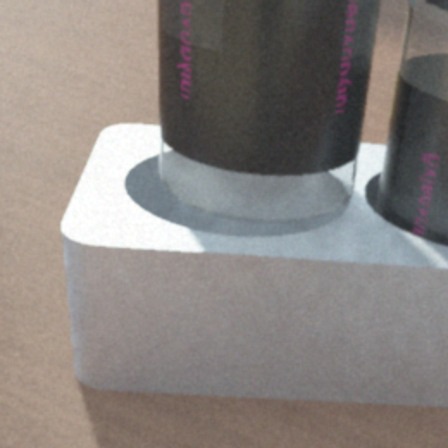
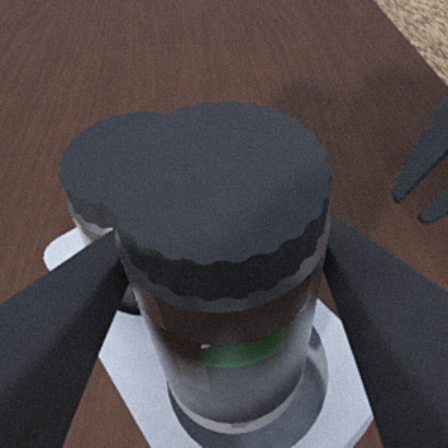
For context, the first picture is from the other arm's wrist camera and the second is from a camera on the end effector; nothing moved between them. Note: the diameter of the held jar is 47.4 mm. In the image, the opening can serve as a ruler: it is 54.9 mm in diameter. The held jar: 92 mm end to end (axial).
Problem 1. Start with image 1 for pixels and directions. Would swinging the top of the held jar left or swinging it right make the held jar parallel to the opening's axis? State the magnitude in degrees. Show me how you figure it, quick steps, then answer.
Leading end at (257, 185)
30 mm back along its center line: (266, 57)
If it were straight, that would be at (266, 57)
The difference has a component of 0.0 px right
At about 4.49 px/mm, that's 0.0 / 4.49 = 0.0 mm
Its top leans asin(0.0 / 30) = 0° that way
Answer: 0 degrees
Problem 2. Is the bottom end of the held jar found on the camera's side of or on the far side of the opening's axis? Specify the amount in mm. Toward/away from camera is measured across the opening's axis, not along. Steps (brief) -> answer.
Image 1: leading end at (257, 185), opening at (238, 186)
Image 2: leading end at (235, 355), opening at (247, 363)
Let g be the gap along the axis, d the offset away from image 1's camera, and s the offset to the right in image 1
s ≈ 4.7 mm
In image 1 it looks 0.6 mm out along the axis: 0.92 g + 0.38 d = 0.6
In image 2 it looks -3.9 mm across the axis (right is positive): -0.8 d - 0.6 s = -3.9
Solving: g = 0.1 mm, d = 1.4 mm
Answer: Far side, 1.4 mm
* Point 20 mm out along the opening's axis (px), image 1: (242, 103)
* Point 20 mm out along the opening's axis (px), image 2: (246, 338)
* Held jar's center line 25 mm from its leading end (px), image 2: (232, 321)
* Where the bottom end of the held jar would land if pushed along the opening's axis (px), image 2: (235, 355)
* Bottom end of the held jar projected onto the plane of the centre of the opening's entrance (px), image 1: (257, 185)
